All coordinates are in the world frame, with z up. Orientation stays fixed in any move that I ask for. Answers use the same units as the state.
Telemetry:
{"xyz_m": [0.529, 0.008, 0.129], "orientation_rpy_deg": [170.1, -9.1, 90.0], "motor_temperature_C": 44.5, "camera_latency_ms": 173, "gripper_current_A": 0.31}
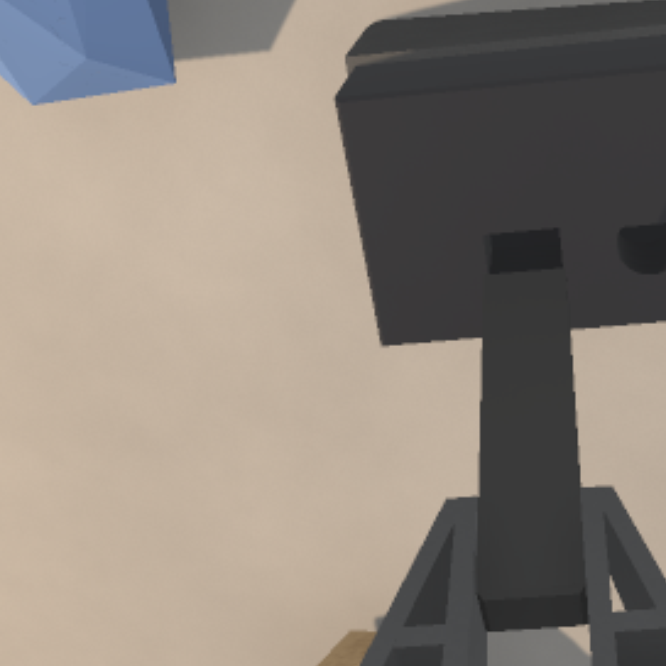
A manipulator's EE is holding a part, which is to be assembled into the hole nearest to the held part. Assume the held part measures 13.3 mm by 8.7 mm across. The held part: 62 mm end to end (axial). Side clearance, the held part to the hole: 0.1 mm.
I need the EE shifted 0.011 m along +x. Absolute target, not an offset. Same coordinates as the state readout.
[0.540, 0.008, 0.129]
